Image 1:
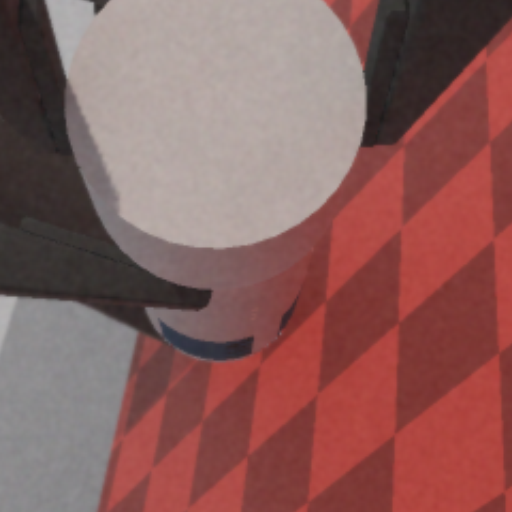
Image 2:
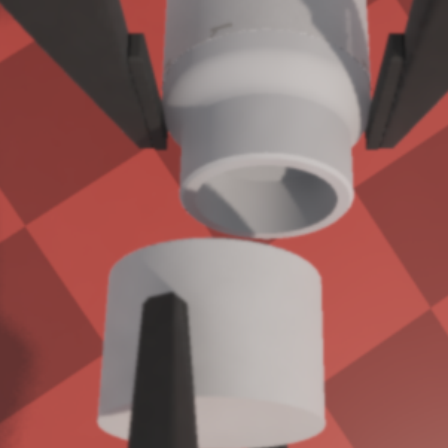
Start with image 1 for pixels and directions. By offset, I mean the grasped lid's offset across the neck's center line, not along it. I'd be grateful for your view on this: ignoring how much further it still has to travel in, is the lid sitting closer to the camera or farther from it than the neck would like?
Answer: closer

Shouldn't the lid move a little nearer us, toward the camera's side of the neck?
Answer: No

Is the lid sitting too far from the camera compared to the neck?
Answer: No
